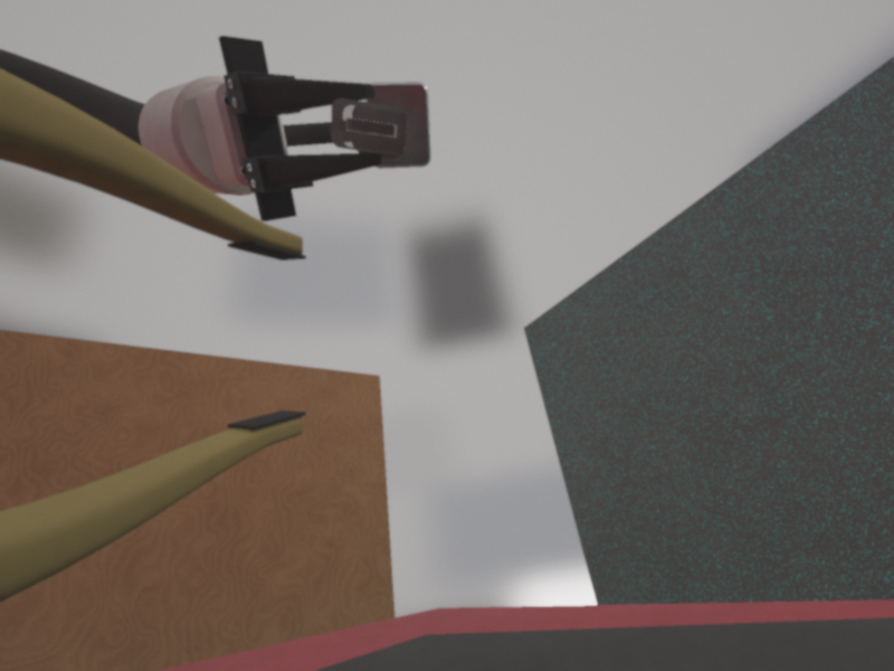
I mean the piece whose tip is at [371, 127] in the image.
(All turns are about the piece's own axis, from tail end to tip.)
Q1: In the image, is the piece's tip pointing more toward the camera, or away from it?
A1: Toward
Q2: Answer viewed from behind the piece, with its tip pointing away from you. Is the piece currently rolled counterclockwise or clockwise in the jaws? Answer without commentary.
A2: Counterclockwise
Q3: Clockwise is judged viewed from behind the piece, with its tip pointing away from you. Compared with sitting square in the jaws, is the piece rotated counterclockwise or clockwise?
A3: Counterclockwise
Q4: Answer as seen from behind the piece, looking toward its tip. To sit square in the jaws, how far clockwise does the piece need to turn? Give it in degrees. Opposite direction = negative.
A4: 10
